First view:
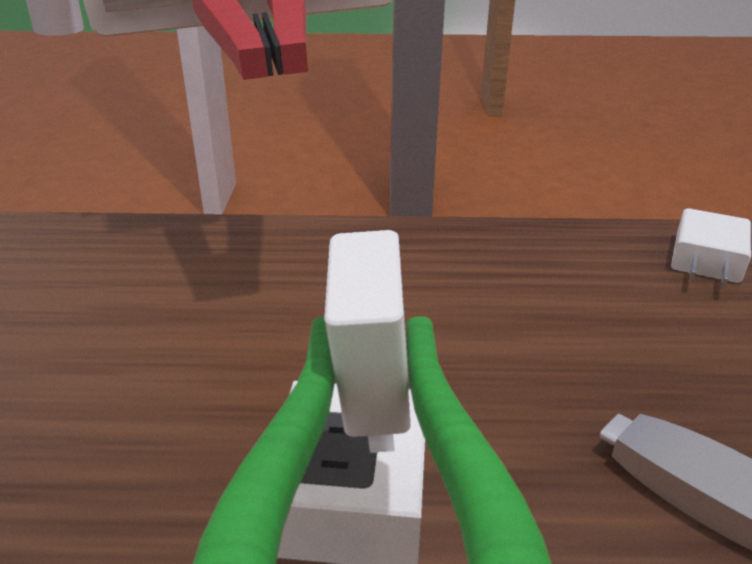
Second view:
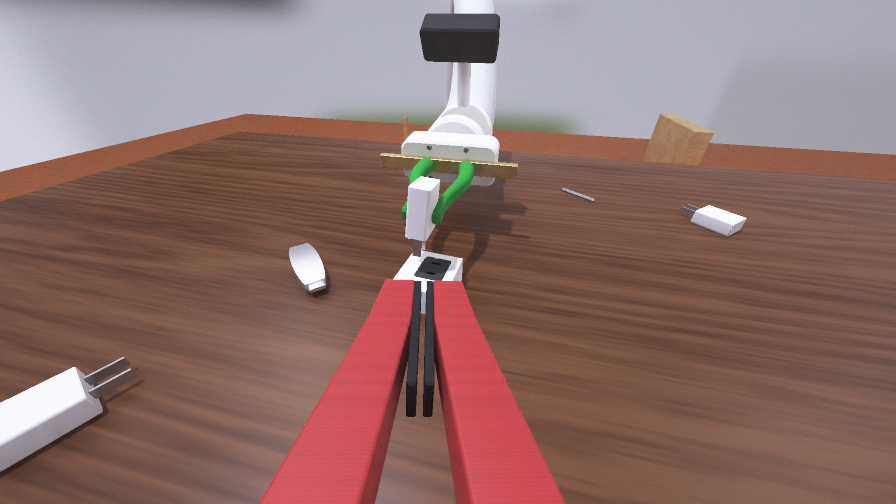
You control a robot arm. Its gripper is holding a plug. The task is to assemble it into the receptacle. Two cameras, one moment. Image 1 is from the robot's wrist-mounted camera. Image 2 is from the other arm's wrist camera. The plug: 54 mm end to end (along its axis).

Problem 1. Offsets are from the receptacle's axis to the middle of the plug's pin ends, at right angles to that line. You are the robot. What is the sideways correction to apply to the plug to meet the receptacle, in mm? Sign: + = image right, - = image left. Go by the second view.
+10.5 mm
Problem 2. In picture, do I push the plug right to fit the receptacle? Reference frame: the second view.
Yes
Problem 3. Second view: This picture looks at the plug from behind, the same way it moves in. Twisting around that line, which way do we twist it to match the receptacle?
Clockwise.
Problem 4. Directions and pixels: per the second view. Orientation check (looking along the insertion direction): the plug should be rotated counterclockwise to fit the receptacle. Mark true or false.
False
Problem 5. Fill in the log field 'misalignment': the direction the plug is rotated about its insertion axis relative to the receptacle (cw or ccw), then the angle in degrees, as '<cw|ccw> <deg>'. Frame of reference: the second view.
ccw 6
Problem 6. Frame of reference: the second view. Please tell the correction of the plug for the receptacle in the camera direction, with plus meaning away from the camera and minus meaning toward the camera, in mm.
-7.0 mm
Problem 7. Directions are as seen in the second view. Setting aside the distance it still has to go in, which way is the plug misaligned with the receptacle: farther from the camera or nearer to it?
Farther
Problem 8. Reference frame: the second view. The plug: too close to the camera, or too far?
Too far
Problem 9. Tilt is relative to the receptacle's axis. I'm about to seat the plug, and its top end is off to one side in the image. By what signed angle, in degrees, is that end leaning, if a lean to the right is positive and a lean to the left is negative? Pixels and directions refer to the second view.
7°
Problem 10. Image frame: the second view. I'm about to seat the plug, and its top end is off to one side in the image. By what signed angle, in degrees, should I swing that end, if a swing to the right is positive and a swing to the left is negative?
-7°
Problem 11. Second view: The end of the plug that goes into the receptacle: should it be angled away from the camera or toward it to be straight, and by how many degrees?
Away from the camera, 6°
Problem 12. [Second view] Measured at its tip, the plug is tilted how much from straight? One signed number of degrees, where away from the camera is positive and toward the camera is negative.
-6°
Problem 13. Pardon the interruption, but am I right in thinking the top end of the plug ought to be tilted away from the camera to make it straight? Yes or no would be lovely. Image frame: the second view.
No
